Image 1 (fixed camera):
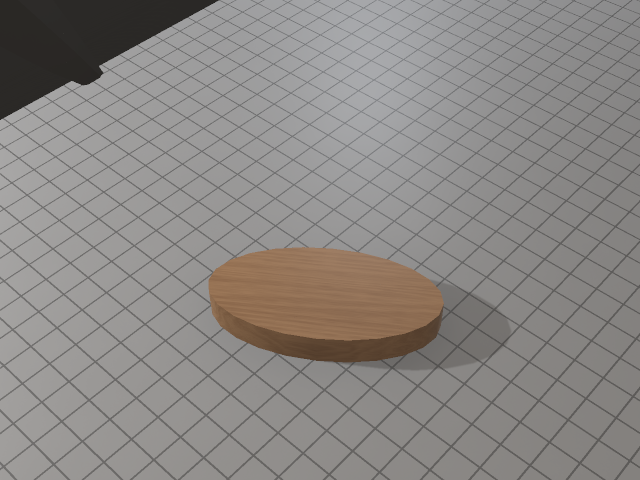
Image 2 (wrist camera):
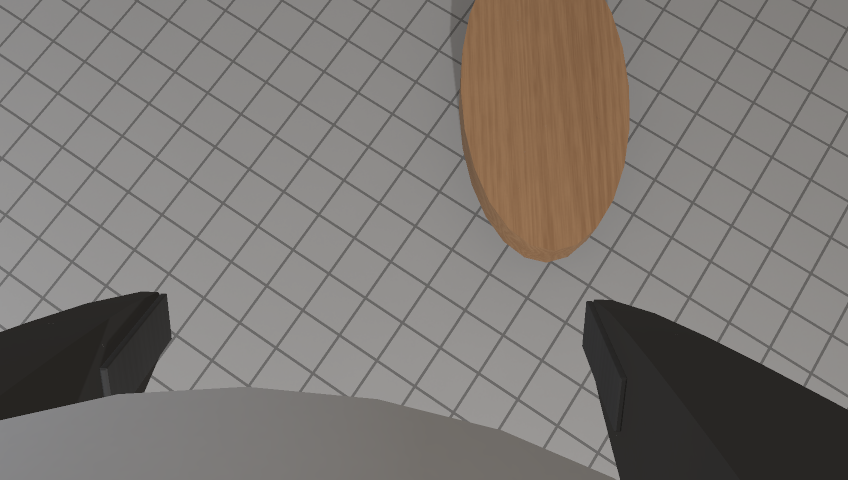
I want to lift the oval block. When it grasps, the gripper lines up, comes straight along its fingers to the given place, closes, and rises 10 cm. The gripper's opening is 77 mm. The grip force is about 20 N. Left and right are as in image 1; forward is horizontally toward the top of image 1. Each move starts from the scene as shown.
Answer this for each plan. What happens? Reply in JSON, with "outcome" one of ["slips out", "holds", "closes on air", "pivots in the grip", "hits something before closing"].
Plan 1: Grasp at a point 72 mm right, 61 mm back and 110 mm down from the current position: {"outcome": "slips out"}
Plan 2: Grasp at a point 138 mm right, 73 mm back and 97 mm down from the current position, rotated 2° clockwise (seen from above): {"outcome": "closes on air"}
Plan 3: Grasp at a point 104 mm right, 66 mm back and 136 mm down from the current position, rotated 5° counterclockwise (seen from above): {"outcome": "hits something before closing"}
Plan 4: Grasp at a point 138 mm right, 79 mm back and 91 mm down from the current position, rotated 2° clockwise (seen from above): {"outcome": "closes on air"}
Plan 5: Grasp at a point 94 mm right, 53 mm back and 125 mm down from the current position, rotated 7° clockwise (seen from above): {"outcome": "hits something before closing"}
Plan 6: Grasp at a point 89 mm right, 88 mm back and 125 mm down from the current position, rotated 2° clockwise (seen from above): {"outcome": "hits something before closing"}
